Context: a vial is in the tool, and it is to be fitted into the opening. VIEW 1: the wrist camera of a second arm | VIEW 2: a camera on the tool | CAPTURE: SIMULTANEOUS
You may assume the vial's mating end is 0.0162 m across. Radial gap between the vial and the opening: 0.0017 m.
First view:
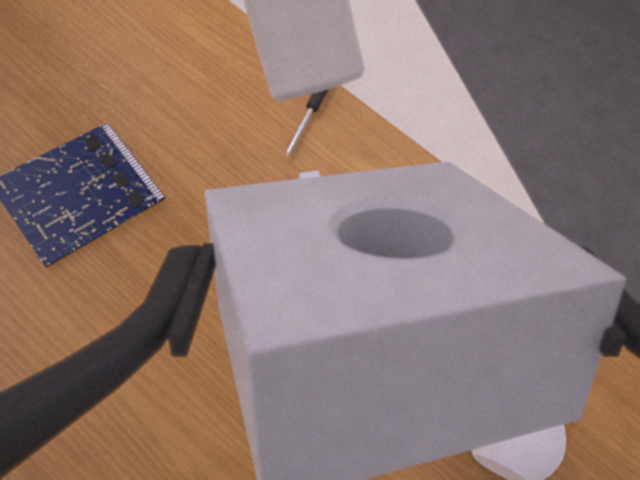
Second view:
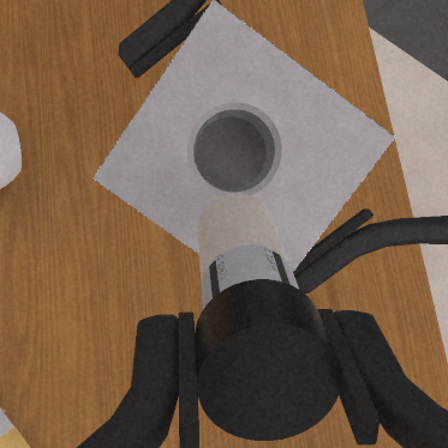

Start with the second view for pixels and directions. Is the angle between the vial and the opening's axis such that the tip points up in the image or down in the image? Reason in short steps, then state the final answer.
Tip at x=235, y=227
50 mm back along its center line: x=264, y=362
If it were straight, that would be at x=253, y=263
The difference has a component of 103.2 px down in the image
At about 7.05 px/mm, that's 103.2 / 7.05 = 14.6 mm
Its tail end leans asin(14.6 / 50) = 17° that way, so its tip points up in the image
Answer: Up
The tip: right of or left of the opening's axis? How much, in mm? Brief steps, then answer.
Tip at x=235, y=227, opening at x=234, y=151
Gap along the axis ≈ 20.4 mm
Pushed straight in, it lands at x=231, y=219
Its miss has a component of 2.3 px left
Scale that way ≈ 4.15 px/mm
Offset = 2.3 / 4.15 = 0.6 mm
Answer: Left, 0.6 mm
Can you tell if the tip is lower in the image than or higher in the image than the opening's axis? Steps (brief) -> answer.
Tip at x=235, y=227, opening at x=234, y=151
Gap along the axis ≈ 20.4 mm
Pushed straight in, it lands at x=231, y=219
Its miss has a component of 68.7 px down in the image
Scale that way ≈ 4.18 px/mm
Offset = 68.7 / 4.18 = 16.4 mm
Answer: Lower
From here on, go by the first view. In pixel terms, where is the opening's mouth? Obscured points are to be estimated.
x=395, y=224
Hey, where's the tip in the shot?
x=319, y=88
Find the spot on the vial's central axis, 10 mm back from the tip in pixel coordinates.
x=303, y=26
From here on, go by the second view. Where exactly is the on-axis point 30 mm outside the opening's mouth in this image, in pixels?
x=241, y=147
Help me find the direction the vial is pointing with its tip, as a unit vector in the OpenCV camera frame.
[-0.02, -0.47, 0.88]
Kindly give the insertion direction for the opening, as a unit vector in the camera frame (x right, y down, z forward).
[0.02, -0.19, 0.98]
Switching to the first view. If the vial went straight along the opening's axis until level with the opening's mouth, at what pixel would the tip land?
x=320, y=200
